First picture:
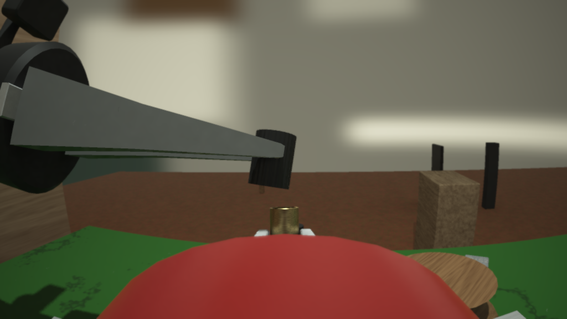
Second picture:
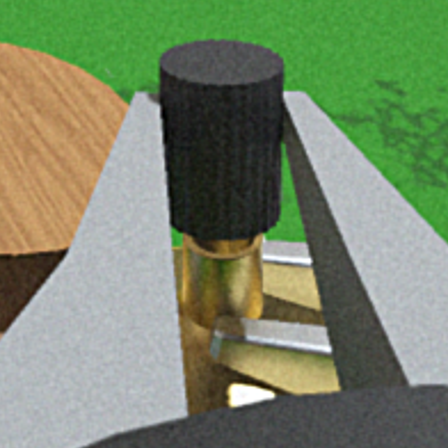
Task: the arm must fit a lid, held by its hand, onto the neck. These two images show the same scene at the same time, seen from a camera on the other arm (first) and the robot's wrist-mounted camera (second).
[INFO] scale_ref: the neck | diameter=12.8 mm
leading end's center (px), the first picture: (268, 186)
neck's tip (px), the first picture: (284, 207)
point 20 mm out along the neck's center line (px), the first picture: (283, 162)
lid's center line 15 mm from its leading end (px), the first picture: (273, 153)
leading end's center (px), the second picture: (219, 210)
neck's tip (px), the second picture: (222, 232)
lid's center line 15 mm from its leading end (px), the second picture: (220, 117)
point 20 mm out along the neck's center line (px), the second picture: (223, 125)
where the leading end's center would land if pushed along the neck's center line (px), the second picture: (219, 261)
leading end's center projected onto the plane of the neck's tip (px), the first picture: (268, 207)

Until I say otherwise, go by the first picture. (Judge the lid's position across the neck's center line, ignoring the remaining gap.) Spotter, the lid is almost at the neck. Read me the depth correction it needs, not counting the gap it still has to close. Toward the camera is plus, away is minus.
+1 mm

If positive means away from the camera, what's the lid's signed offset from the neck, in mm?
+1 mm

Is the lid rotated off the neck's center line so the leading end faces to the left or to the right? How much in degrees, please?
9.3° left

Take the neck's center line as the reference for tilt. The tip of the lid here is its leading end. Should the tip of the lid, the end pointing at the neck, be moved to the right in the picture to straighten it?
Yes

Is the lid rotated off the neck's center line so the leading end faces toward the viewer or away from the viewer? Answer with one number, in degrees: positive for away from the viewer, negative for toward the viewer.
0.6

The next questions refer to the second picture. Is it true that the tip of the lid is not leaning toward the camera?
No
